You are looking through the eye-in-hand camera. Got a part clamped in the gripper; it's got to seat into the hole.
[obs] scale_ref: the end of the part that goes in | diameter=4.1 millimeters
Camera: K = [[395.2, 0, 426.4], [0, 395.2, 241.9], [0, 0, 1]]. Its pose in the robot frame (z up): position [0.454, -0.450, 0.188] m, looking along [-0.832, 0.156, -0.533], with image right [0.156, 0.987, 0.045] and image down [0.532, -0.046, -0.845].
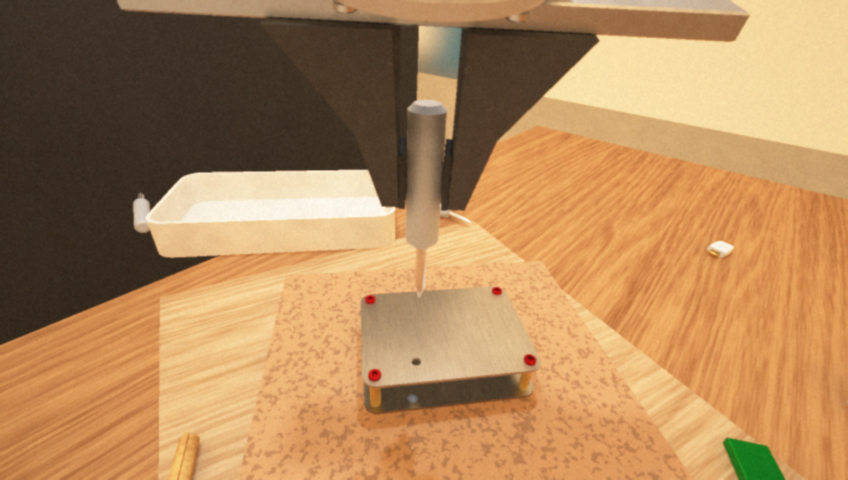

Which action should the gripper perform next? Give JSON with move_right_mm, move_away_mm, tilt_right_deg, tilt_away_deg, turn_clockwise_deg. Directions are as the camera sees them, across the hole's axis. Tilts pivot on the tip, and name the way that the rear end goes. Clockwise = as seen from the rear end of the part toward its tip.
{"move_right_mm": 0.0, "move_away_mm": 0.0, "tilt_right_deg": 0, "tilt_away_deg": 0, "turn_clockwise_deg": 0}

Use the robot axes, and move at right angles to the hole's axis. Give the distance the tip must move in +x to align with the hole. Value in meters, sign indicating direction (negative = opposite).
0.000

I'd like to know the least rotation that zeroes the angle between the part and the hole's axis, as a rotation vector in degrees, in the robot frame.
[0, 0, 0]
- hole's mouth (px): (416, 361)
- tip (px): (419, 297)
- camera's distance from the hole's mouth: 19.3 cm
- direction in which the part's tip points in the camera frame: [-0.04, 0.85, 0.53]
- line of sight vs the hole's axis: 41 degrees
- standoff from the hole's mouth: 0.039 m
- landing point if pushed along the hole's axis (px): (416, 361)
